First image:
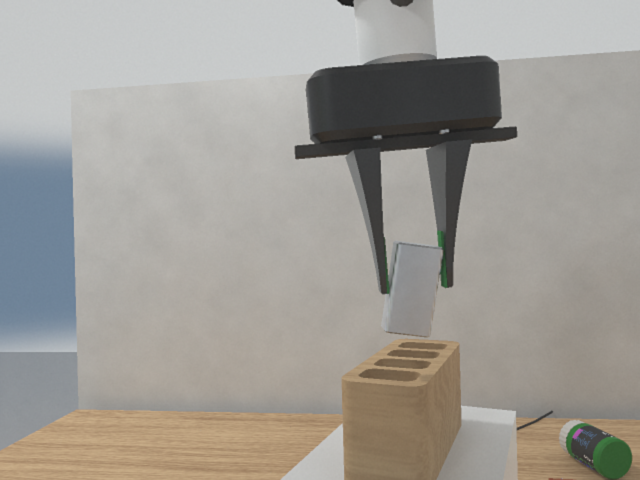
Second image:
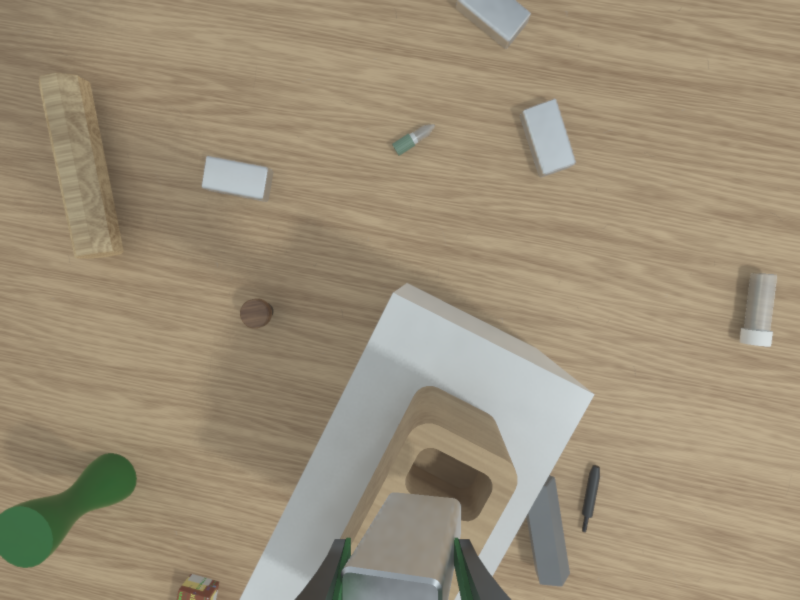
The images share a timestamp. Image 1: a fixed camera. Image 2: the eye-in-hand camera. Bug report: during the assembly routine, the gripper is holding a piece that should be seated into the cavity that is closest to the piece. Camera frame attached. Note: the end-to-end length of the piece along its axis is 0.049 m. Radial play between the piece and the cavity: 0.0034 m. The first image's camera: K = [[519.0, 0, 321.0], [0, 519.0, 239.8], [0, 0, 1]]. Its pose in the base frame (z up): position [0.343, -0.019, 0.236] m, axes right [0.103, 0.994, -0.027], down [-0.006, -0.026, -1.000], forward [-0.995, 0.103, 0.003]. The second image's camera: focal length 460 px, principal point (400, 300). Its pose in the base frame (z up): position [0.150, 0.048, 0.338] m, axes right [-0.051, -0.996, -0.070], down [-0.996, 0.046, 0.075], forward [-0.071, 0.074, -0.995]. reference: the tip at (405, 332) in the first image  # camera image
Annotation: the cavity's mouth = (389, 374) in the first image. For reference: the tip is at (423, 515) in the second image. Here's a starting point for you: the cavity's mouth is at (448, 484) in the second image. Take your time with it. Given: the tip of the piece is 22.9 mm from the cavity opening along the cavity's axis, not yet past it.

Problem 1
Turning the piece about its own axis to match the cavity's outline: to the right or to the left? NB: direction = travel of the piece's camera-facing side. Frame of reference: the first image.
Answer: left
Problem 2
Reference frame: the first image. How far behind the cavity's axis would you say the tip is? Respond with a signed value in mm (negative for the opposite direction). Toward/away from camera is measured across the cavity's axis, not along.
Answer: 2
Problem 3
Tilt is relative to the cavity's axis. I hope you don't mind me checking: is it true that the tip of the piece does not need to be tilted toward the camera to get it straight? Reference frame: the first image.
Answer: No
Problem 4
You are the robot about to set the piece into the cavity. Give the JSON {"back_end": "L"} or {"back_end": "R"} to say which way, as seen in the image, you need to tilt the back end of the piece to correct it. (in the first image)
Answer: {"back_end": "L"}
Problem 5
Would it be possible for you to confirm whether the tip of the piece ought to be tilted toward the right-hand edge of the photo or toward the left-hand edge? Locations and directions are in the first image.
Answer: It ought to be tilted toward the right-hand edge.
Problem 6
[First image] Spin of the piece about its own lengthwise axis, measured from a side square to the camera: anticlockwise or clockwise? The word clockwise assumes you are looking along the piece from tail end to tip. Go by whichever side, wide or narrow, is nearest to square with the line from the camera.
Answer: anticlockwise
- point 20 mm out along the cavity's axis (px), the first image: (388, 338)
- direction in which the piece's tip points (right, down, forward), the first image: [-0.13, 0.99, 0.08]
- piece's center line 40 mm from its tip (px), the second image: (397, 583)
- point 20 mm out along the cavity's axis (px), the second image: (450, 511)
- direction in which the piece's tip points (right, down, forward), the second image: [0.22, 0.02, 0.97]
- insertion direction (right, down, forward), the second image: [0.07, -0.07, 0.99]
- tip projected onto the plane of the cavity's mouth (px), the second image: (424, 484)
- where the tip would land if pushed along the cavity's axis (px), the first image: (406, 373)
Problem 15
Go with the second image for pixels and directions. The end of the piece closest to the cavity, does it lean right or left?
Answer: It leans right.
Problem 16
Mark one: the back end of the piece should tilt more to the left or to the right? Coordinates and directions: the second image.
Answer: right
